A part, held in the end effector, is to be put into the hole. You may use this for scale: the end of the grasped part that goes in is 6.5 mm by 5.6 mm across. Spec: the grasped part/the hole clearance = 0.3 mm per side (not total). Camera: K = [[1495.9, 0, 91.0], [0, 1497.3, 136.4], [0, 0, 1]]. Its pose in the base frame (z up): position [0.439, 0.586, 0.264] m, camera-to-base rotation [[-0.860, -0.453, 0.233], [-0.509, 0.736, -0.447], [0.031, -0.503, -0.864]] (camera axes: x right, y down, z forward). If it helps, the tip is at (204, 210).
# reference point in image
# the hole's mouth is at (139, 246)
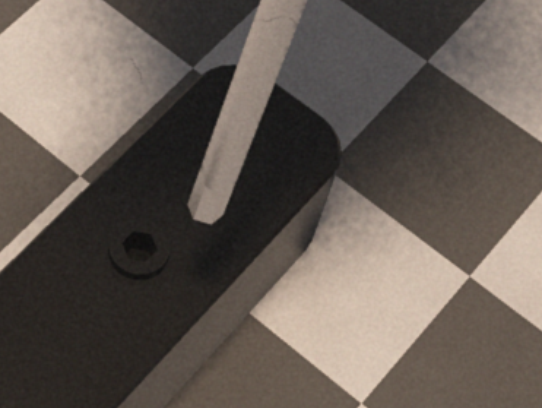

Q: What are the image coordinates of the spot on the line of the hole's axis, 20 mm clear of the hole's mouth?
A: (145, 198)
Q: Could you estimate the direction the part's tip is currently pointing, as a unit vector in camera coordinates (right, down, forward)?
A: [-0.16, 0.63, 0.76]
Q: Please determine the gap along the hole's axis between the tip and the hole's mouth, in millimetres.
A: 29.7
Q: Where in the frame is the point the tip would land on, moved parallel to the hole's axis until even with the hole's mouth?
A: (190, 281)
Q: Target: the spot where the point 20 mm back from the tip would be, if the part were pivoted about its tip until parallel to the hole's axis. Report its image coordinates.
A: (216, 155)
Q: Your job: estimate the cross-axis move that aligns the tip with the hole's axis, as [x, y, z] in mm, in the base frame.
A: [12.1, -1.5, 0.0]
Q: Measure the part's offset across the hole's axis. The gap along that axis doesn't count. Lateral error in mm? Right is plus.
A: 10.8 mm
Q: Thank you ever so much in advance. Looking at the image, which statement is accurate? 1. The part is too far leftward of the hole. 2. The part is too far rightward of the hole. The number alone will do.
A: 2
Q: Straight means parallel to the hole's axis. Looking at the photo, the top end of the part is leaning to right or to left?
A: right
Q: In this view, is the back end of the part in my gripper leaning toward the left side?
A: No
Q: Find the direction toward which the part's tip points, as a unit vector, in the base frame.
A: [0.03, 0.20, -0.98]
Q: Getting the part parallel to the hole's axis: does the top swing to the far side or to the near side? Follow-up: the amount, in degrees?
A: 10° to the near side
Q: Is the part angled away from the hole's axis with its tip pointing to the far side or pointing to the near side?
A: Near side
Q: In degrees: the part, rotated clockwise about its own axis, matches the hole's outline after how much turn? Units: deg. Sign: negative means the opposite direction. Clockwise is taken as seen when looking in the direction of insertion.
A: -3
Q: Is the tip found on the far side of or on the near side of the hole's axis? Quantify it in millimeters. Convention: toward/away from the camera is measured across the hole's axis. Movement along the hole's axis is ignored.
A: 5.6 mm to the near side
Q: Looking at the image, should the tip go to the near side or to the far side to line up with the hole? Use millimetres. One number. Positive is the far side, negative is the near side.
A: +5.6
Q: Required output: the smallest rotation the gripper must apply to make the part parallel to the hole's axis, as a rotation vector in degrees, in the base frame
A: [-12, 2, 0]
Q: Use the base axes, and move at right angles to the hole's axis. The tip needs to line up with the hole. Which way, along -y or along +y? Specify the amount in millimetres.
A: 1.5 mm -y
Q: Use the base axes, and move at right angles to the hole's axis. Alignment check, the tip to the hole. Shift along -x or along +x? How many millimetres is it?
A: 12.1 mm +x
